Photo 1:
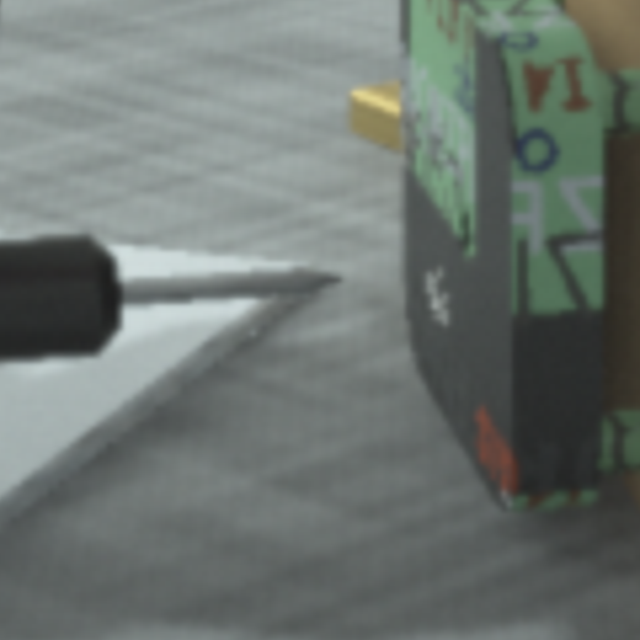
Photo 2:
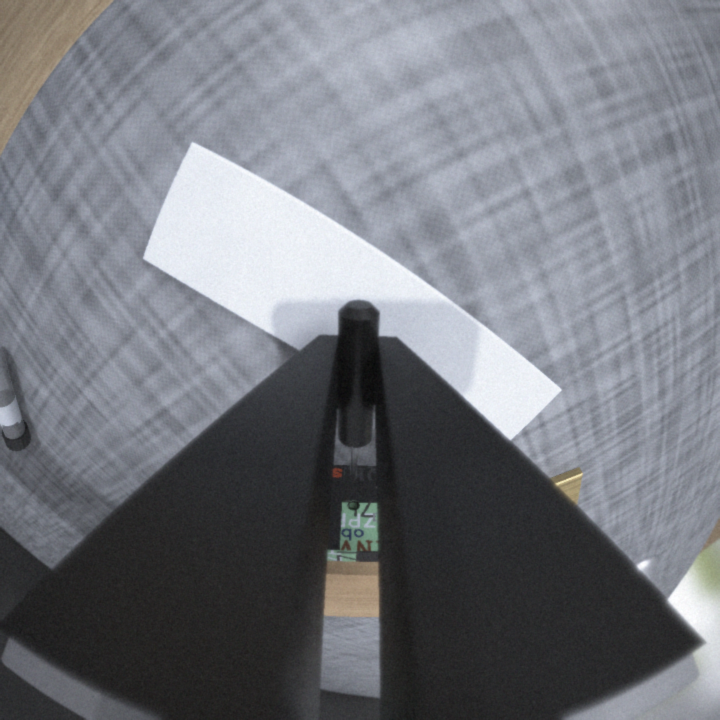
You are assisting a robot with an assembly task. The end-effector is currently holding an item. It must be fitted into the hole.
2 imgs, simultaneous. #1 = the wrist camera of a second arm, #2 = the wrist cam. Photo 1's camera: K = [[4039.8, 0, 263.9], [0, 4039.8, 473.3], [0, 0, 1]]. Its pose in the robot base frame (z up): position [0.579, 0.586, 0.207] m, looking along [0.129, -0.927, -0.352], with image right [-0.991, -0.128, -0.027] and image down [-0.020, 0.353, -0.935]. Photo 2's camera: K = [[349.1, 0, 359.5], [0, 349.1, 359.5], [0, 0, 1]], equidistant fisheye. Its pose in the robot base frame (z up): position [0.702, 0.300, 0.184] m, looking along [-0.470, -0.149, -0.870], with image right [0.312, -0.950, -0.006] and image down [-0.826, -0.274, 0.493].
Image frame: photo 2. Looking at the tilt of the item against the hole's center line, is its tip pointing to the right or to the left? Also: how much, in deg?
0 deg

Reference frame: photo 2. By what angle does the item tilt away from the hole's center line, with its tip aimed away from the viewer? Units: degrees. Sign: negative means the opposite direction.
0

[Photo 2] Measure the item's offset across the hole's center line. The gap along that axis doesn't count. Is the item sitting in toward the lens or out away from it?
out

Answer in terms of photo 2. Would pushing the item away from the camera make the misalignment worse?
Yes
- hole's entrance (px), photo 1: (465, 230)
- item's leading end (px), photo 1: (344, 278)
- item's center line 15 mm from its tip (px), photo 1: (162, 290)
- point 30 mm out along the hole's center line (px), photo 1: (100, 257)
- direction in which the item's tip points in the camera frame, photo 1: [0.99, -0.07, 0.14]
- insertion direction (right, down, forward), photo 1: [0.99, -0.08, 0.14]
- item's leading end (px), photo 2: (353, 480)
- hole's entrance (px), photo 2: (353, 505)
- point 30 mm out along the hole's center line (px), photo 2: (355, 444)
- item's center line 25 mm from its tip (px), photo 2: (355, 425)
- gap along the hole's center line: 10.1 mm
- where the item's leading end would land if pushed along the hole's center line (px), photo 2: (353, 498)
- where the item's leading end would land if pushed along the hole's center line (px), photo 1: (466, 269)
